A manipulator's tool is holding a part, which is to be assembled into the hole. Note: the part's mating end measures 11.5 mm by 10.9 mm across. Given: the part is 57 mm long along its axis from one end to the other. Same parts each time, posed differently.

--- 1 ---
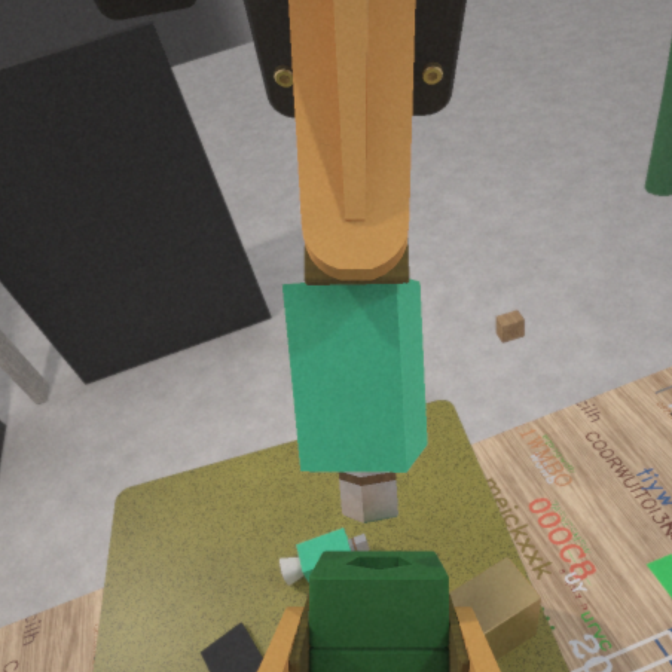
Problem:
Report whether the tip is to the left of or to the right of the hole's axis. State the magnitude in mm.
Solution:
Left, 1.3 mm

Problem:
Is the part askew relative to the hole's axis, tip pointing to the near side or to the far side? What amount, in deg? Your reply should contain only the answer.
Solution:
Far side, 13 degrees
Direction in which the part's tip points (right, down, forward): [0.06, 0.97, 0.22]

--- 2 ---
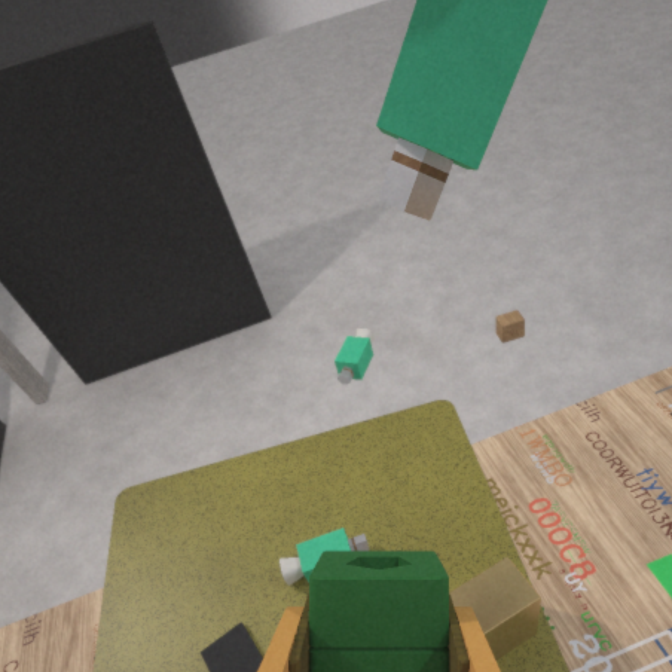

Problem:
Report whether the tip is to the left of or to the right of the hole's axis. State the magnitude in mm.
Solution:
Right, 5.2 mm

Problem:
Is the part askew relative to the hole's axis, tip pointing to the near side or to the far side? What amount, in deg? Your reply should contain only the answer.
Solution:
Far side, 28 degrees
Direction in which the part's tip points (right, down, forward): [-0.35, 0.82, 0.44]

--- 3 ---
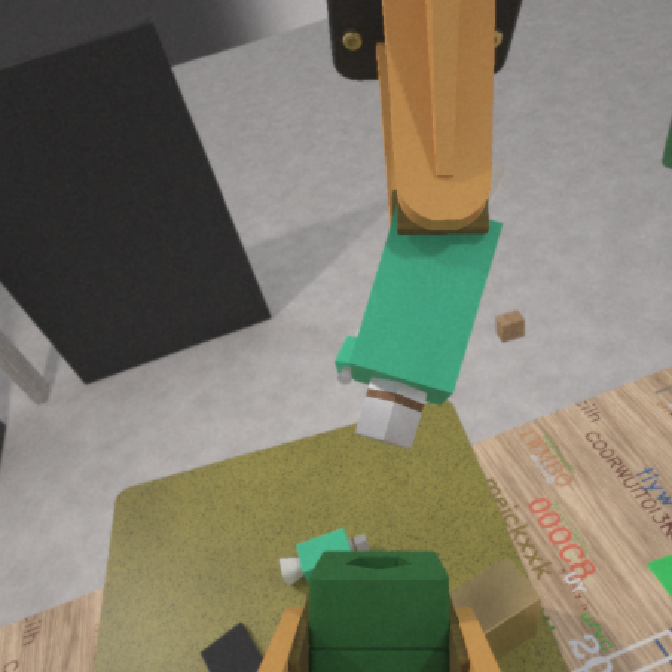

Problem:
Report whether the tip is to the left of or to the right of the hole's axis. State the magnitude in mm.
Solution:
Right, 0.8 mm

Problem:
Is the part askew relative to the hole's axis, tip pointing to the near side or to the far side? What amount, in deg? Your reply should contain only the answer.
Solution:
Near side, 1 degree
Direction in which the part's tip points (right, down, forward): [-0.28, 0.96, -0.03]

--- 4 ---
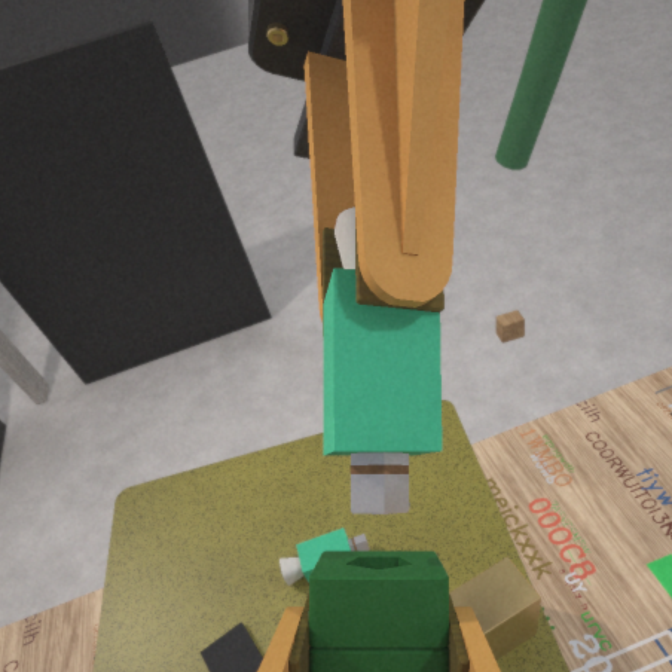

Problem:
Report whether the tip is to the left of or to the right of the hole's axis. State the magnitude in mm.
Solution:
Left, 0.1 mm

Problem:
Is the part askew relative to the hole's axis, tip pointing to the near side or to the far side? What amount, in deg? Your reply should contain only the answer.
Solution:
Near side, 3 degrees
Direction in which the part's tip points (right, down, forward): [0.01, 1.00, -0.06]

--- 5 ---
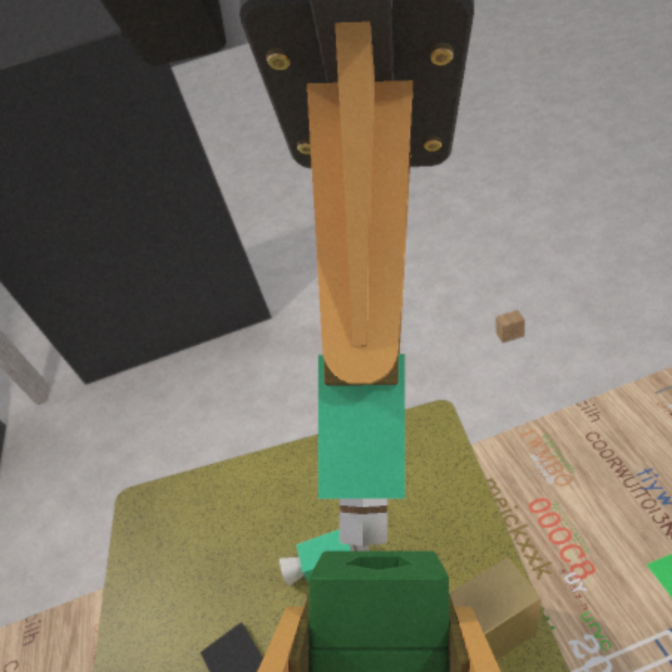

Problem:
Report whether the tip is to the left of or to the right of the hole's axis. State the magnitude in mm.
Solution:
Left, 3.4 mm

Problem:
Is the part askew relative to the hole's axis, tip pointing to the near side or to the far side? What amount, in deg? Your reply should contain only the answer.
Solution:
0 degrees
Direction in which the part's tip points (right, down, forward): [0.00, 1.00, -0.01]

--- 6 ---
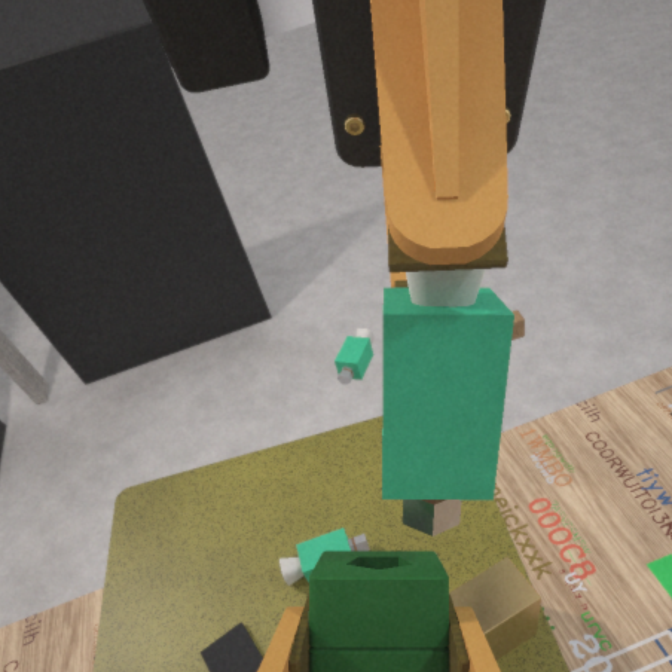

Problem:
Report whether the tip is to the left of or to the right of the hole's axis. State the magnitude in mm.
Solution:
Right, 10.4 mm

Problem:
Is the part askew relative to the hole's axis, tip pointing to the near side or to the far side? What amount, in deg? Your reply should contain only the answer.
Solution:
Far side, 27 degrees
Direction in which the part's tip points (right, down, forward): [0.00, 0.89, 0.45]

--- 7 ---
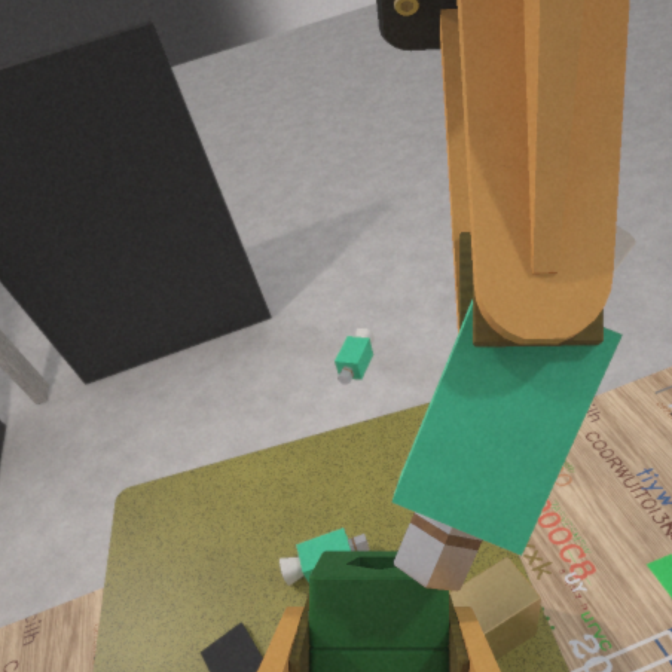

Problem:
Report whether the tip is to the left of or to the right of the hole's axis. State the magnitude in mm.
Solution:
Right, 8.5 mm

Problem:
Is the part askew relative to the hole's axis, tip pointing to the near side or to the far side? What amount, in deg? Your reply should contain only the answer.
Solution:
Far side, 9 degrees
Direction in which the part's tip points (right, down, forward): [-0.37, 0.92, 0.15]
